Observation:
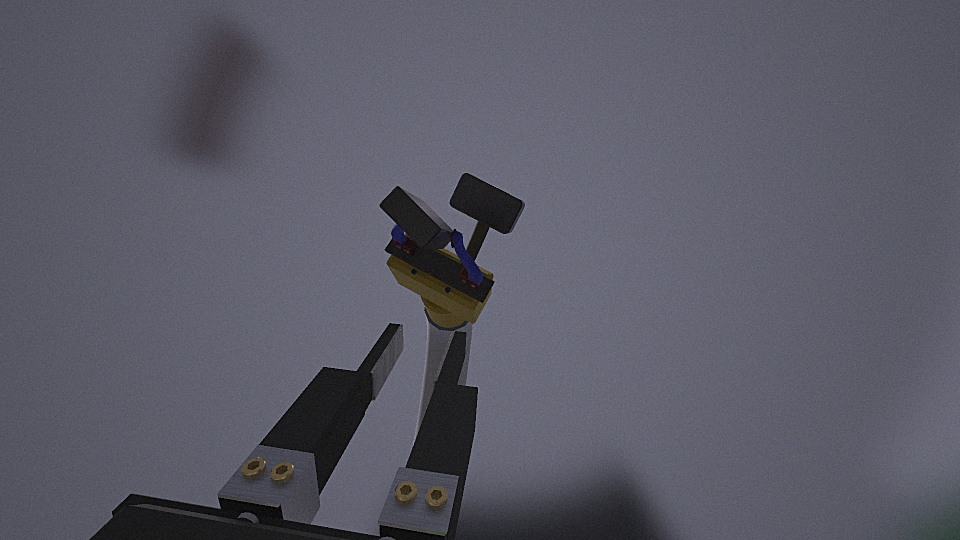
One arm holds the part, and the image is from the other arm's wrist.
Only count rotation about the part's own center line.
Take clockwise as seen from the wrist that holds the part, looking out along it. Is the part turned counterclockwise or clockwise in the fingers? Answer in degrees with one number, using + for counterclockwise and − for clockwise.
18.3

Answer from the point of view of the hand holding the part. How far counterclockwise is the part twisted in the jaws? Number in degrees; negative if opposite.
18.3
